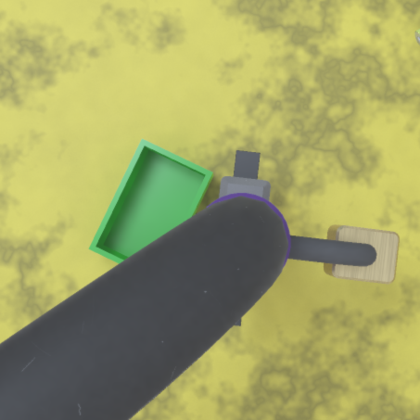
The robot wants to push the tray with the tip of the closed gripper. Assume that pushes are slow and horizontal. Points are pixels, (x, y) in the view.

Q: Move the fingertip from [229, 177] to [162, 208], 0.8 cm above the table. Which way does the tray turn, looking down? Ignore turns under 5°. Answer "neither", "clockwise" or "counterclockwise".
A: counterclockwise
